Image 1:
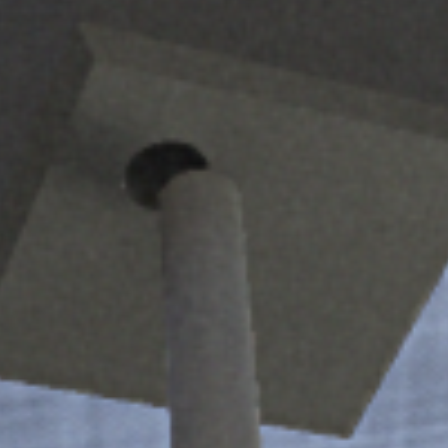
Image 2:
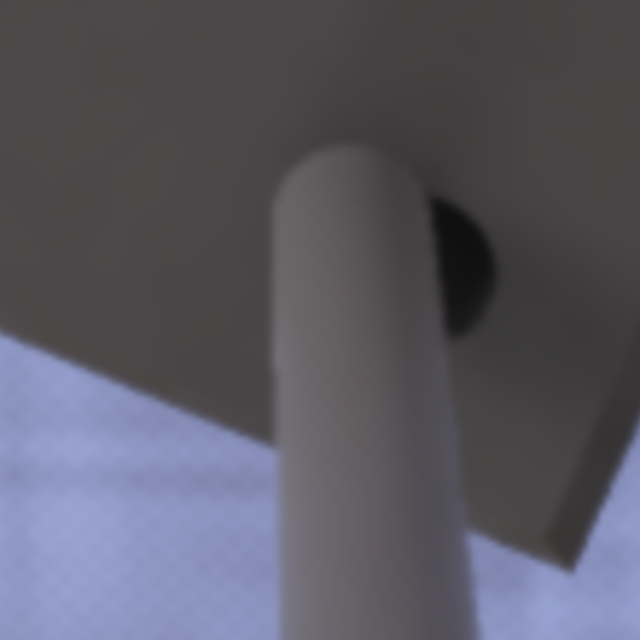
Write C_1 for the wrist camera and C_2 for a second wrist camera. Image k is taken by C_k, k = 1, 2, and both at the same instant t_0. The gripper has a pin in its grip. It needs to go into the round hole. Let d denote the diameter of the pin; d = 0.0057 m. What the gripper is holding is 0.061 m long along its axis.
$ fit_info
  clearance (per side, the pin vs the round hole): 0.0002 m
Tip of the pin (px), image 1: (199, 200)
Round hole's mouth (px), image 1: (166, 176)
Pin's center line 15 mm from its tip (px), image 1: (210, 354)
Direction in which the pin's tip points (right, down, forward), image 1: [-0.01, -0.65, 0.76]
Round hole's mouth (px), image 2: (414, 270)
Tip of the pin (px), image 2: (351, 221)
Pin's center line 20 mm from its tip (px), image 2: (364, 422)
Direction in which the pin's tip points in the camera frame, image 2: [0.03, -0.18, 0.98]
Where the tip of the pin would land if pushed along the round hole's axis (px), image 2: (353, 215)
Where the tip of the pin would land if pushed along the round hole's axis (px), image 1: (197, 196)

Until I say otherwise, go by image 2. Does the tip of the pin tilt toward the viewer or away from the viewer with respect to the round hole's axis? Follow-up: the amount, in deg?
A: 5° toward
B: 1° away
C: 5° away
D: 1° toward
C

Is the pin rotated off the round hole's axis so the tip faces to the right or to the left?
Left

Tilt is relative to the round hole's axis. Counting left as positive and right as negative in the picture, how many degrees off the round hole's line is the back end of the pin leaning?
-7°

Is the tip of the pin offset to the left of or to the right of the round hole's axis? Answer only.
Left

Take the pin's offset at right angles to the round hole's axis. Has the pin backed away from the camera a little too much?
No

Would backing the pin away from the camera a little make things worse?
No

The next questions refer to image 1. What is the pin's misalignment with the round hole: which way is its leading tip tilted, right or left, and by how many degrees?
Right, 8 degrees

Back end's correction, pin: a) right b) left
a
